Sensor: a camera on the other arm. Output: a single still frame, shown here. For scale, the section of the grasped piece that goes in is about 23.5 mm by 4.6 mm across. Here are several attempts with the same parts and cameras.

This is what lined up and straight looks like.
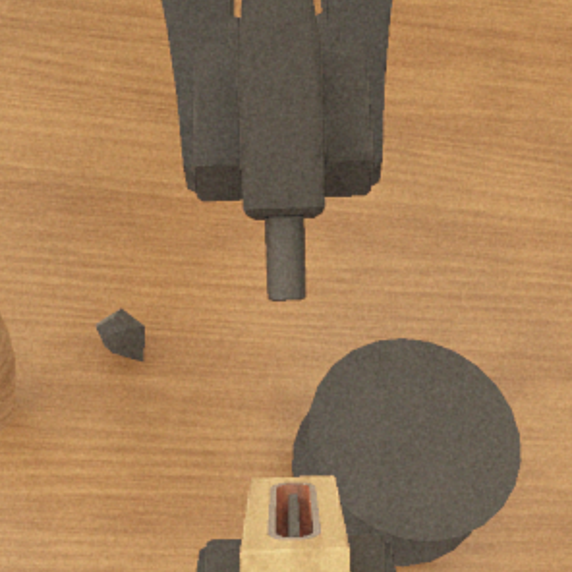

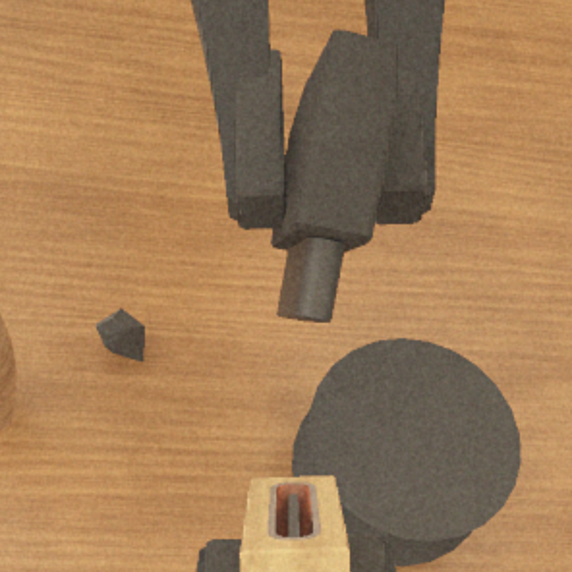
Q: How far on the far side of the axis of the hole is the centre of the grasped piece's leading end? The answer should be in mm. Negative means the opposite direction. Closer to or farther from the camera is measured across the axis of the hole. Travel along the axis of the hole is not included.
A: 0.7
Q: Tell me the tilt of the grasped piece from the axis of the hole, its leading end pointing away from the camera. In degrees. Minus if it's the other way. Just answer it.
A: -6
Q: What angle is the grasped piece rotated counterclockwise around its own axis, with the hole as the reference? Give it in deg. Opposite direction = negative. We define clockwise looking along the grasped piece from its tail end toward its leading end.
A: 6
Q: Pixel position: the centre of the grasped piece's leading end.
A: [301, 319]

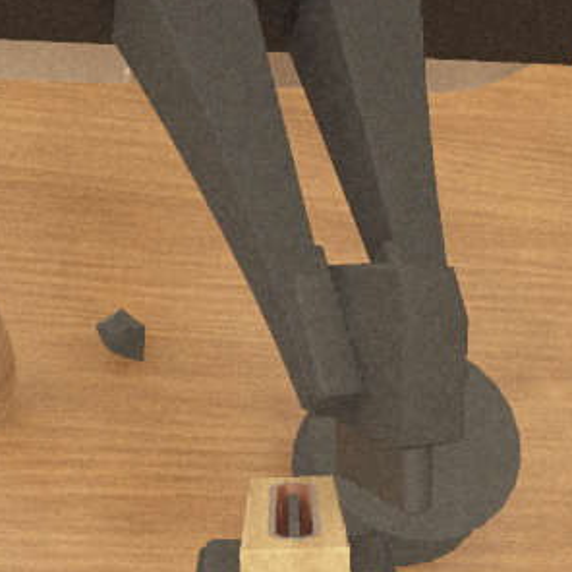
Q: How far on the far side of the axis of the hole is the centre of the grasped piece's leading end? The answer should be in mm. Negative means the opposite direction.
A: 3.3
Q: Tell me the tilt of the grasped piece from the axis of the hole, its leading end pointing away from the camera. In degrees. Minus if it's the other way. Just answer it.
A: 0
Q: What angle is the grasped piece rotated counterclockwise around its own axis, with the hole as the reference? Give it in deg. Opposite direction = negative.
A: 21
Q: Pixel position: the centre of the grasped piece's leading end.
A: [380, 489]

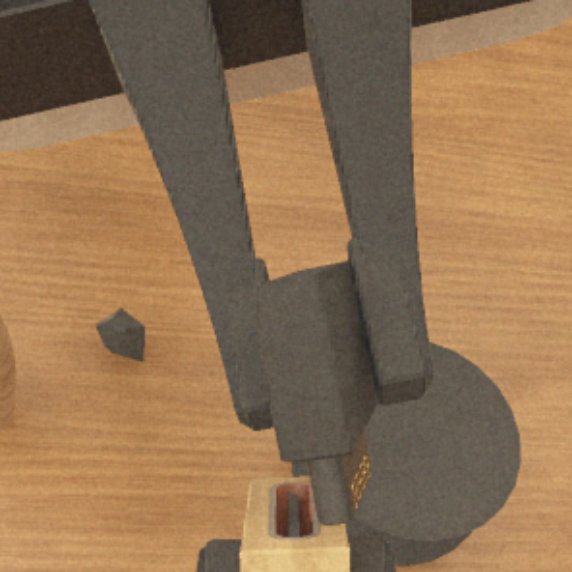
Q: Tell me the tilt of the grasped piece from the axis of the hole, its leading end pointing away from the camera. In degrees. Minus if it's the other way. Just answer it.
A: 0
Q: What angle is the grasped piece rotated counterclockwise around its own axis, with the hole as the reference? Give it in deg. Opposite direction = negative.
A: -13
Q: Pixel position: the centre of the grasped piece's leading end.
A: [347, 496]

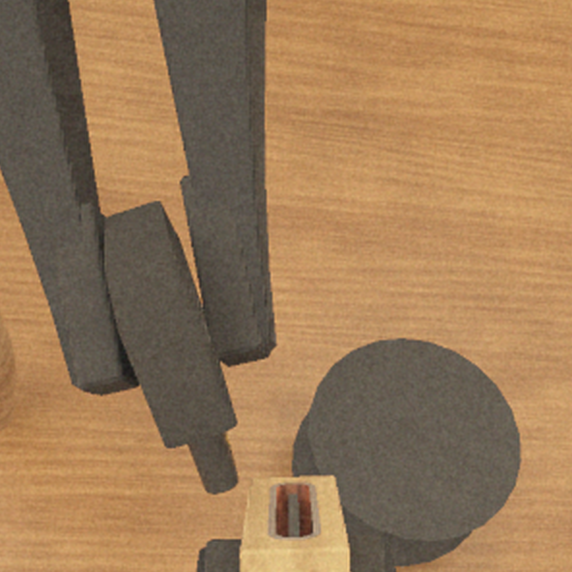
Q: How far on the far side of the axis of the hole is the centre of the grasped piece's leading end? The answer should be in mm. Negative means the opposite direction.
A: 1.0
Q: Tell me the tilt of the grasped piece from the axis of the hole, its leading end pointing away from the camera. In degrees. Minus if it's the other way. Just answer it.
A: 16
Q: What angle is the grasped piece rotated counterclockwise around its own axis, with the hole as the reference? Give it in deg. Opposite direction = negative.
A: 8
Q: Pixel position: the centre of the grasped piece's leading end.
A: [214, 449]

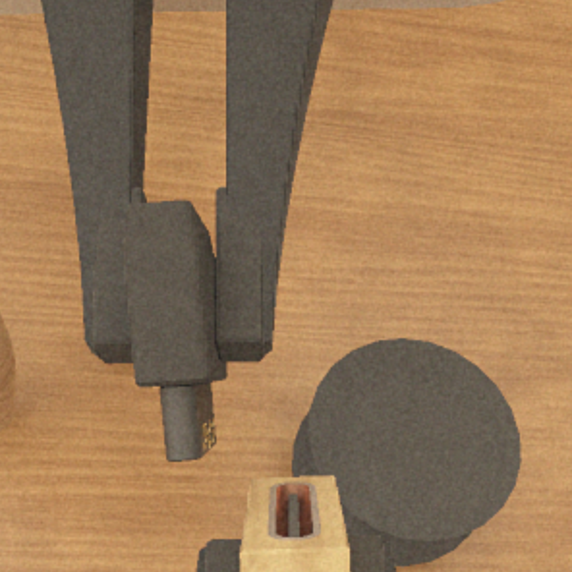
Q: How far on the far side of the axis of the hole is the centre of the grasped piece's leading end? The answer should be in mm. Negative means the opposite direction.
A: 1.3
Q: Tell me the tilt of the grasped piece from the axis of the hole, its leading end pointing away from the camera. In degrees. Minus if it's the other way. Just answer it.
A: -9
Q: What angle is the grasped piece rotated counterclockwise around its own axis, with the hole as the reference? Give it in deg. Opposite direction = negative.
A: 0
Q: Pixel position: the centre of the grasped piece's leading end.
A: [193, 451]

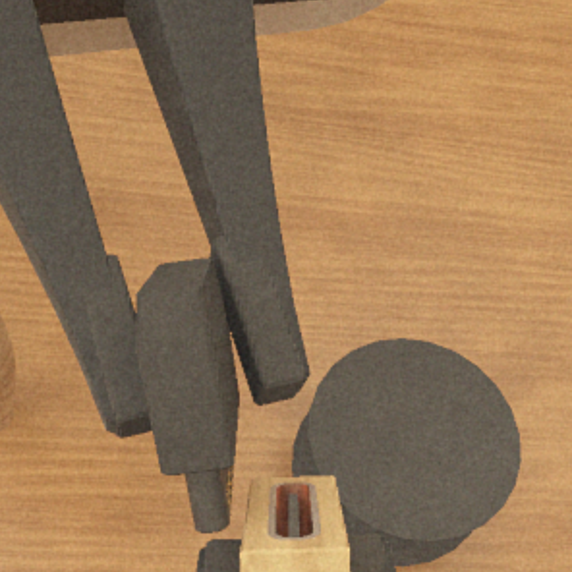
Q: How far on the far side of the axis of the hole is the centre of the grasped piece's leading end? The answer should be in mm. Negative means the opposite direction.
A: 1.1
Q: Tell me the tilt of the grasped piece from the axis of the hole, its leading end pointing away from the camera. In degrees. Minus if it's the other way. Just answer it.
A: 6
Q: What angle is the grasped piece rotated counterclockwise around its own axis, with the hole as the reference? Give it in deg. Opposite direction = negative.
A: 1
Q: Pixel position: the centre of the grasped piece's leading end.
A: [216, 496]
